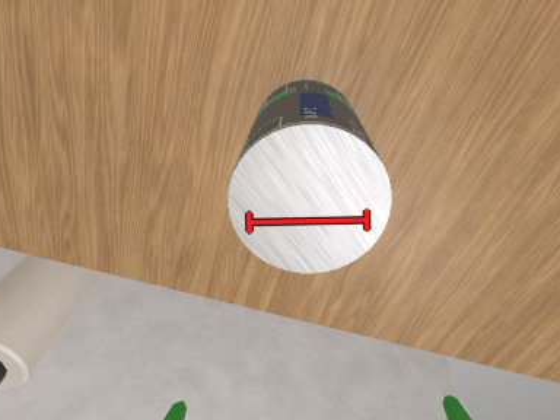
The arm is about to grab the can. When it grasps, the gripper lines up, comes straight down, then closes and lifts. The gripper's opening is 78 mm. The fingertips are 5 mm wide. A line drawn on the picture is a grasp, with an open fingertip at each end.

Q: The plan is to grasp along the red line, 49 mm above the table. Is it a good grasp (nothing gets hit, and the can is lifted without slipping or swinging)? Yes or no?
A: No
